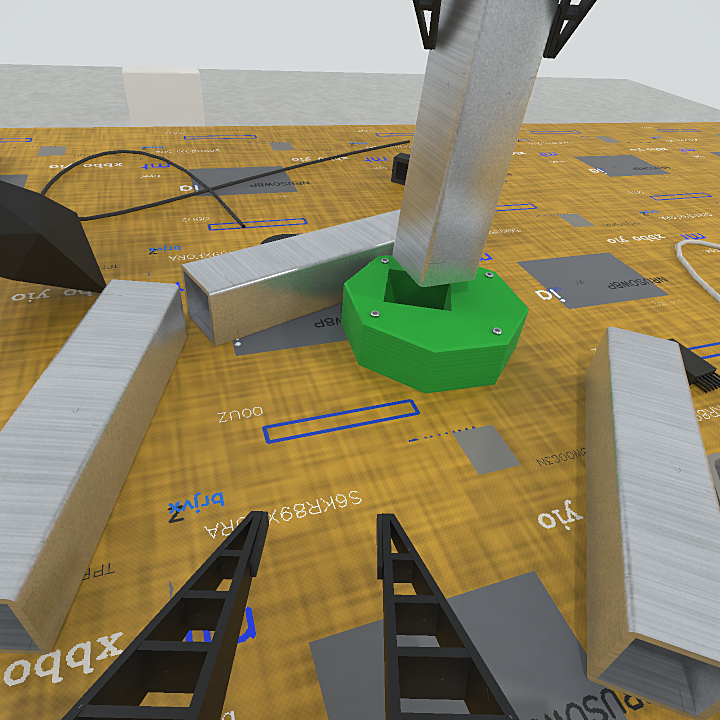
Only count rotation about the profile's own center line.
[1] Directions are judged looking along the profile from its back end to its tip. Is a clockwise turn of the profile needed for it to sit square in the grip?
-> Yes
